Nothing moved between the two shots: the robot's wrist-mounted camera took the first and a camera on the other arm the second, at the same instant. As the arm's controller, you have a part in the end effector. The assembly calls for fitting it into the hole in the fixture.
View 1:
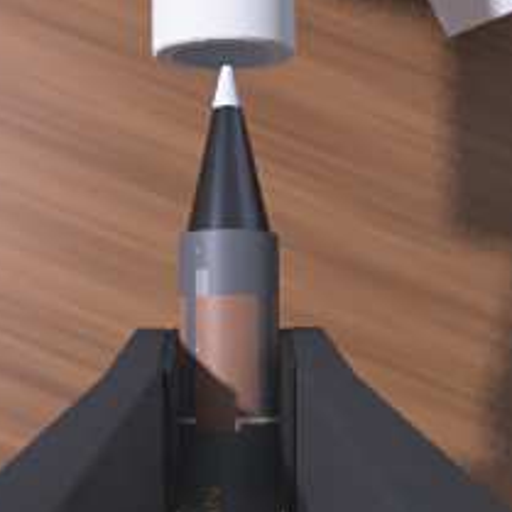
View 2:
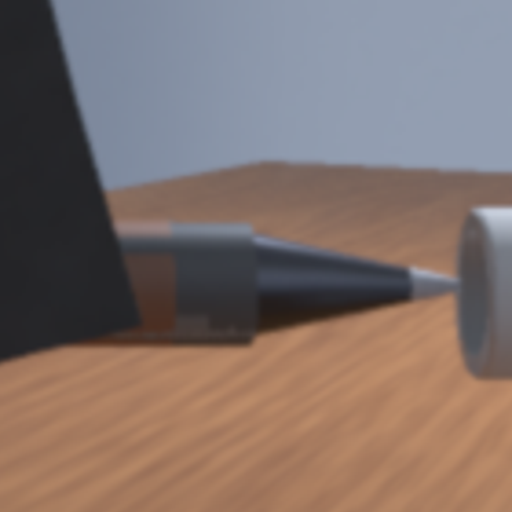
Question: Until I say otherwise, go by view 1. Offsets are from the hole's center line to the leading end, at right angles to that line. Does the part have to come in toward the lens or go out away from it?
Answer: out

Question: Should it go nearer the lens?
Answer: No

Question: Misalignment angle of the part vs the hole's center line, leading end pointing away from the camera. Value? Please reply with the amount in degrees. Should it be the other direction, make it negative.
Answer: 0

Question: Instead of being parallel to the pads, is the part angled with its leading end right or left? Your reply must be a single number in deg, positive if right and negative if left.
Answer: 0

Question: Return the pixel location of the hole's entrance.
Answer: (223, 56)

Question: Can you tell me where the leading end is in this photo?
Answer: (227, 66)

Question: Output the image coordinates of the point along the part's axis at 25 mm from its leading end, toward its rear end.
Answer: (228, 262)

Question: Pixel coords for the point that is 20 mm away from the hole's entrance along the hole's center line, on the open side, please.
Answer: (224, 211)

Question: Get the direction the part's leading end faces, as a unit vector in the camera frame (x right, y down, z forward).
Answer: [-0.01, -0.99, 0.13]

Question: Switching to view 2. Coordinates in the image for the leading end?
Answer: (459, 285)

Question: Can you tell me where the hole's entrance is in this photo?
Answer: (472, 294)

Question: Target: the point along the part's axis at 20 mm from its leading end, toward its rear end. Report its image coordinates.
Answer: (265, 285)

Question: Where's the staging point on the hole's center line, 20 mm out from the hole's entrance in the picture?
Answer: (280, 294)

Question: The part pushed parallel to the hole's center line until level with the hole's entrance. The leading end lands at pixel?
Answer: (474, 285)

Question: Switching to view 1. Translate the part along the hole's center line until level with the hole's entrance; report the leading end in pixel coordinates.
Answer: (227, 54)

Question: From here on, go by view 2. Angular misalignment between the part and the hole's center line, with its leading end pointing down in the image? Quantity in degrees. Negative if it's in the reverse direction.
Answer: 0

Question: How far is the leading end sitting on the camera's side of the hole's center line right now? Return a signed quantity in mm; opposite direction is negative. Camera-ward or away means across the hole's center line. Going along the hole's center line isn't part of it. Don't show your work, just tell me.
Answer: 0.6
